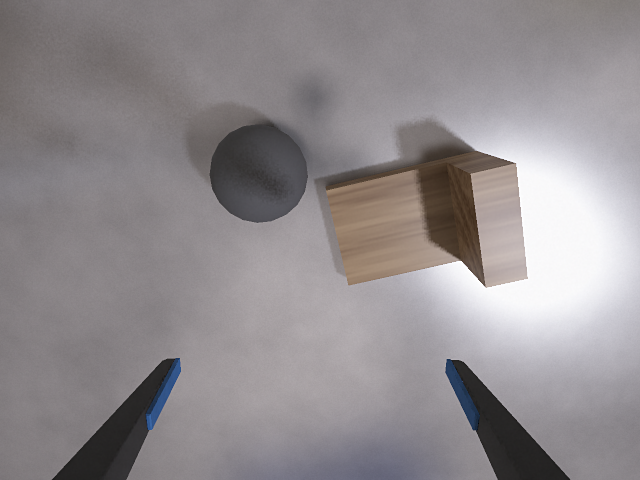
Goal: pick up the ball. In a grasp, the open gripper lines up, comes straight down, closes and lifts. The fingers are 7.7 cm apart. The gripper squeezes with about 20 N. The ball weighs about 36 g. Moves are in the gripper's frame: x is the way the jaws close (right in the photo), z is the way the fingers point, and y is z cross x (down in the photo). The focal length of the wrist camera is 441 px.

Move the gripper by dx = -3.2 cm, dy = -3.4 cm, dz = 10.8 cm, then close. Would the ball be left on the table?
No

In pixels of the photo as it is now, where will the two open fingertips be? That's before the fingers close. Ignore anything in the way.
(173, 181) and (328, 182)

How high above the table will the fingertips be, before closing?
2.8 cm

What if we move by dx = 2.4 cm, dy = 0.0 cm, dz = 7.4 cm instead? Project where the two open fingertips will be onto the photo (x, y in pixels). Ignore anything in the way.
(280, 270) and (450, 271)

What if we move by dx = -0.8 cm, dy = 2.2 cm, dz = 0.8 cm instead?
(168, 409) and (406, 409)
